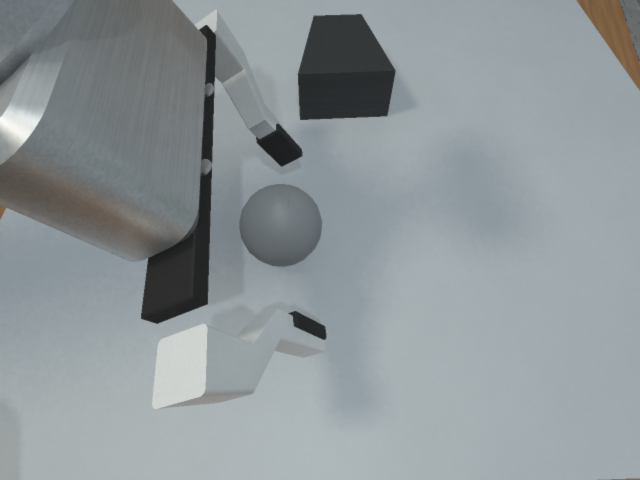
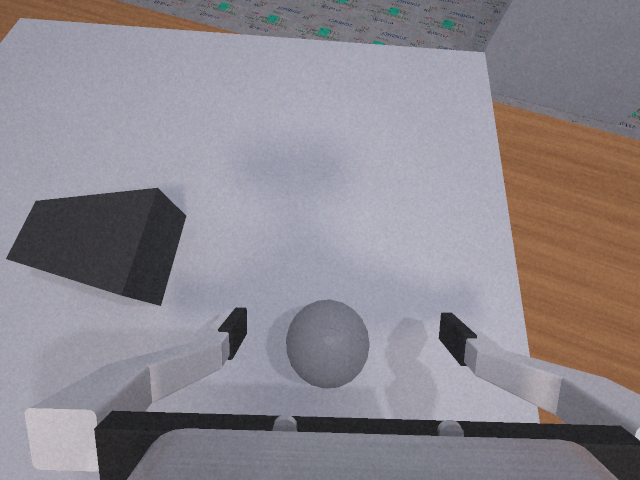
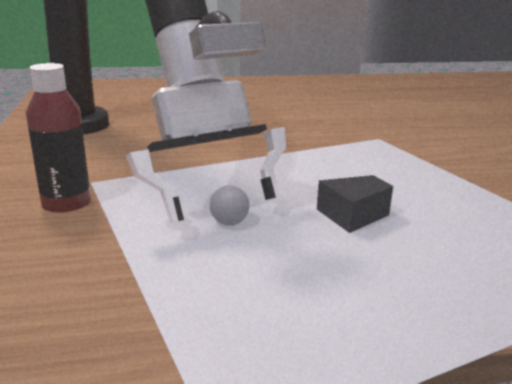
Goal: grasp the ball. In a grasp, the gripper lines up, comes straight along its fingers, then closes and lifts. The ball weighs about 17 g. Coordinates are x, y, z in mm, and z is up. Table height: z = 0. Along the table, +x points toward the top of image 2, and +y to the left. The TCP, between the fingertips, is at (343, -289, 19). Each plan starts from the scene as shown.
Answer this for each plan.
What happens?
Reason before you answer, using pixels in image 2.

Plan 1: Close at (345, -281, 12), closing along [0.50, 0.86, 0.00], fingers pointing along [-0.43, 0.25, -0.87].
Open fingertips: (252, 275) and (410, 370)
Their height above the table: 12 mm
Way in: clear.
The fingers overlap it by 20 mm from their tips.
Width at the pads: 35 mm
Once gripped, the pads press on it about 20° from head-on.
Weight: about 17 g
Center of mass: (327, 341)
The pads can hold that.
Answer: It's held firmly, and lifts cleanly.

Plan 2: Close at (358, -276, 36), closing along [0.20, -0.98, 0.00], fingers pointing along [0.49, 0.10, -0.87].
Open fingertips: (210, 304) and (414, 263)
Their height above the table: 36 mm
Way in: clear.
Between the pads: nothing. They close 6 mm to the side of it.
Answer: The fingers miss it, and close on air.
